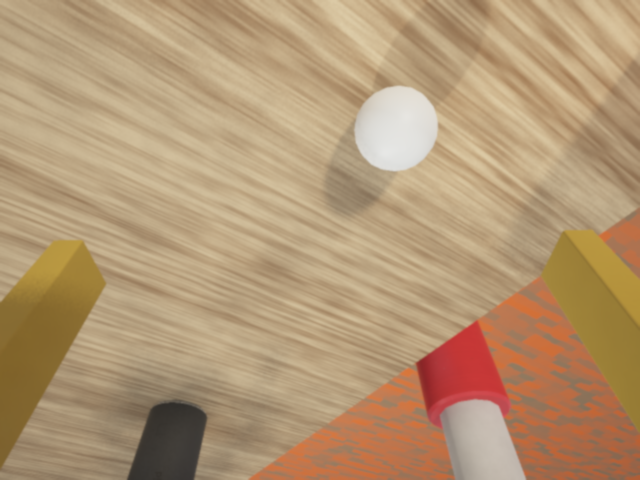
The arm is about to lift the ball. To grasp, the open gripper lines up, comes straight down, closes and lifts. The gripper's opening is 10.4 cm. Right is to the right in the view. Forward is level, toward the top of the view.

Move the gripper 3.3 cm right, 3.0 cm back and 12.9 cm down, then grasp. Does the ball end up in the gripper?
Yes.
